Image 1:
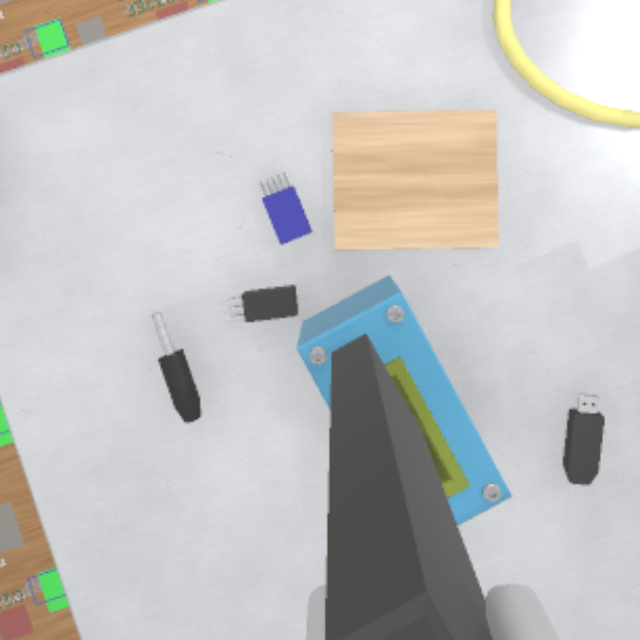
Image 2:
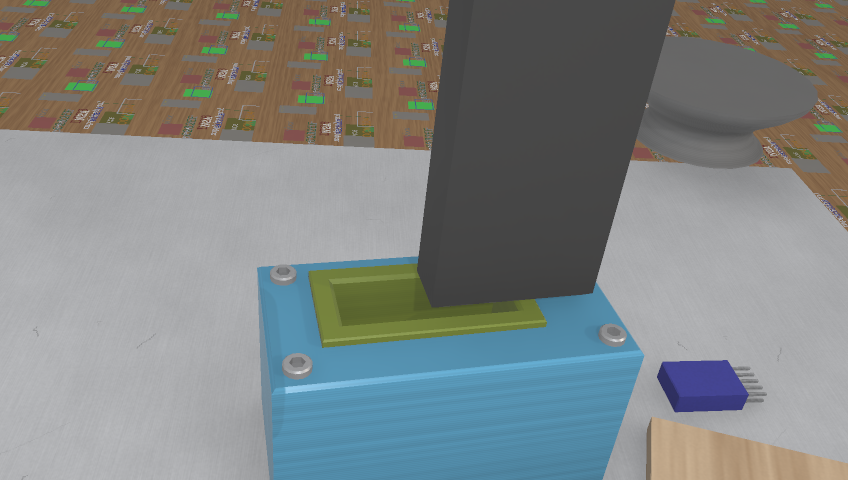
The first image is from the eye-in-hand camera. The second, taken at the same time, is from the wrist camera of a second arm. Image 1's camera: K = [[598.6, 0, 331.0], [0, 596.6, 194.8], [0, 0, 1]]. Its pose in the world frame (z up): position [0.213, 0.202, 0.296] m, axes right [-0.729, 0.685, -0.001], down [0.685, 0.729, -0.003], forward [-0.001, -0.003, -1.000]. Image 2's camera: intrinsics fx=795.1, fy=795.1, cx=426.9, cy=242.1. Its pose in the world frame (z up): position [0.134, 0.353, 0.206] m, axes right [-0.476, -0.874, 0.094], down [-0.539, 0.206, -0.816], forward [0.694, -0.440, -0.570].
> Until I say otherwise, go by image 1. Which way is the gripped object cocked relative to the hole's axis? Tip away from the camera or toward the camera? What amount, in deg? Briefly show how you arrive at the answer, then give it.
If it were straight, the gripped object would be seen about 18° from end-on
It's seen about 18° from end-on
Its rear end leans 18 - 18 = 0°
Final answer: 0°
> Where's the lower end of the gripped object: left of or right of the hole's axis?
Left
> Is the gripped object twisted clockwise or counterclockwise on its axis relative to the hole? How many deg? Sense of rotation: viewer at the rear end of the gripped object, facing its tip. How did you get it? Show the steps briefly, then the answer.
Across its tip, its midline runs from x=363, y=399 to x=390, y=383
Matched to the hole, that would run from x=363, y=398 to x=390, y=383
So it's rolled about 1° counterclockwise
Final answer: Counterclockwise, 1°
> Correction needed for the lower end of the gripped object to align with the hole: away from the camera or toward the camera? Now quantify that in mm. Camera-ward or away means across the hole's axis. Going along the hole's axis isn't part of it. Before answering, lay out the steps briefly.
Image 1: tip at x=376, y=391, hole at x=403, y=439
Image 2: tip at x=503, y=286, hole at x=425, y=294
Let g be the gap along the axis, d the offset away from image 1's camera, and s the offset to the right in image 1
s ≈ -4.7 mm
In image 1 it looks -16.6 mm out along the axis: 0.39 g + 0.92 d + 0.03 s = -16.6
In image 2 it looks 4.0 mm out along the axis: 0.78 g - 0.05 d - 0.62 s = 4.0
Solving: g = 0.2 mm, d = -18.0 mm
Final answer: Away, 18.0 mm
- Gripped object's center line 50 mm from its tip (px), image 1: x=390, y=454
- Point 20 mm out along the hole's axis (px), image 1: x=411, y=465
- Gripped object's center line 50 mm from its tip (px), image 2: x=544, y=83
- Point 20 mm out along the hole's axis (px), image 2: x=434, y=220
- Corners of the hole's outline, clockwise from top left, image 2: x=332, y=281, x=499, y=269, x=519, y=308, x=342, y=323
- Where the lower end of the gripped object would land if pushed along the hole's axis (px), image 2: x=503, y=287
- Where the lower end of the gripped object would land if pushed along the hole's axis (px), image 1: x=376, y=391
